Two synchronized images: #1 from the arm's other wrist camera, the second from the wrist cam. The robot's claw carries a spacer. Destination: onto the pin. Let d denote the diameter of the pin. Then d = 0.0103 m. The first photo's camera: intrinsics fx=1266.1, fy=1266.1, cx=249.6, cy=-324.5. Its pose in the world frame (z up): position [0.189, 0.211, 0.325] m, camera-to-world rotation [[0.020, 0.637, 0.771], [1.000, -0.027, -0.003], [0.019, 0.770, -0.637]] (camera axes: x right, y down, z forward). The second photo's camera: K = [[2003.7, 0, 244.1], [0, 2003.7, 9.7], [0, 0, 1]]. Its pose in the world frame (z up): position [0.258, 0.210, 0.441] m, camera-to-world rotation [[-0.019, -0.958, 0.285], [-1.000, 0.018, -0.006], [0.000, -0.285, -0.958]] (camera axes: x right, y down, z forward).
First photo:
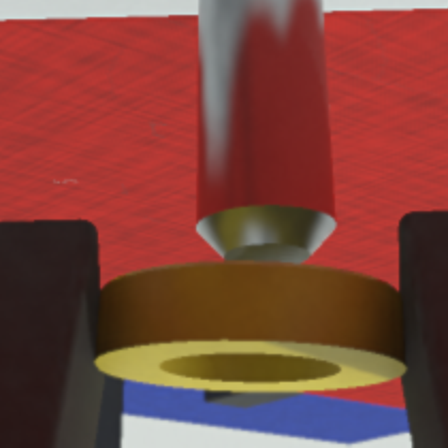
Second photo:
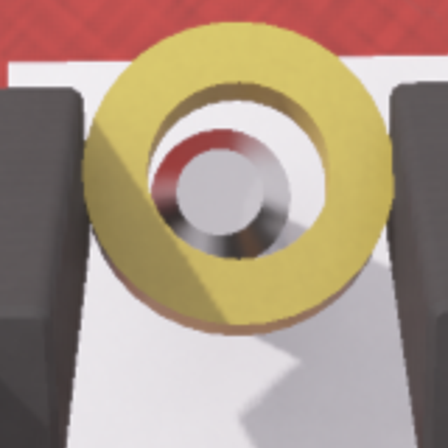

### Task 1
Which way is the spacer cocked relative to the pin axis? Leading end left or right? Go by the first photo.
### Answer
Right

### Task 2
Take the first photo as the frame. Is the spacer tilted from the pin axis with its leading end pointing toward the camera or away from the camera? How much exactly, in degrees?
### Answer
Toward, 3 degrees

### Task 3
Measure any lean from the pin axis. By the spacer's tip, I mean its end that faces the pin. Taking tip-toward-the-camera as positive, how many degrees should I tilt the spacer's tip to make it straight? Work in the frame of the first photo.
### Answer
-3 degrees

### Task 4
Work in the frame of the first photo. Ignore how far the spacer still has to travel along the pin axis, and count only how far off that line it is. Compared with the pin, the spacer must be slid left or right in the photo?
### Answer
Right

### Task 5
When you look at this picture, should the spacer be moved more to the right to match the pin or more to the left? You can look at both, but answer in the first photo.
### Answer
right
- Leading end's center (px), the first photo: [251, 294]
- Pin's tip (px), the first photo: [267, 256]
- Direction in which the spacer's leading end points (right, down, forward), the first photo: [0.02, -0.80, 0.60]
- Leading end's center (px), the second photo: [236, 186]
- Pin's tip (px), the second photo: [220, 191]
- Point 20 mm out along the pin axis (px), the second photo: [216, 128]
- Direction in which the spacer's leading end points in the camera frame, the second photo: [-0.04, 0.33, 0.94]
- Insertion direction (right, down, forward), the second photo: [0.00, 0.29, 0.96]
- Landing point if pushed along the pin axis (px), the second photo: [236, 193]
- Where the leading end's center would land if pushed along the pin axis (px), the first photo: [250, 256]
